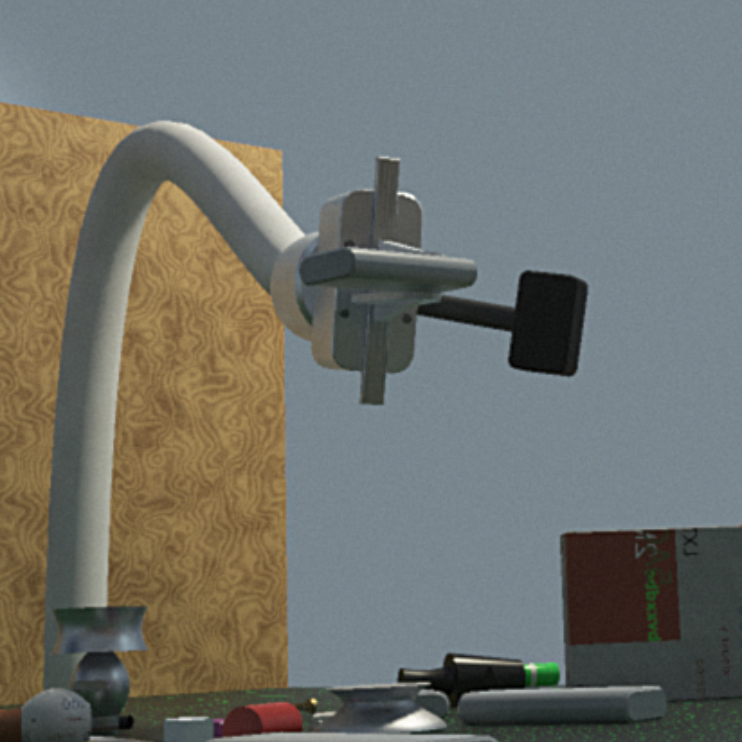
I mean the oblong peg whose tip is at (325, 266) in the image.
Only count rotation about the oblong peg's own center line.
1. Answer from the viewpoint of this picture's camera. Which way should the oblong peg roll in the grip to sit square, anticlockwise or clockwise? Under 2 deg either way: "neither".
Clockwise
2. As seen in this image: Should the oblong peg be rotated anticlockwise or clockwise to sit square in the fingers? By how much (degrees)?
10 deg clockwise
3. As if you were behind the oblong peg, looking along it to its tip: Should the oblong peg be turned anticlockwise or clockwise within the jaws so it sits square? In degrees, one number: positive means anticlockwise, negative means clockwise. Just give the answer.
10
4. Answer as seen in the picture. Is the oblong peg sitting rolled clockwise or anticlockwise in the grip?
Anticlockwise
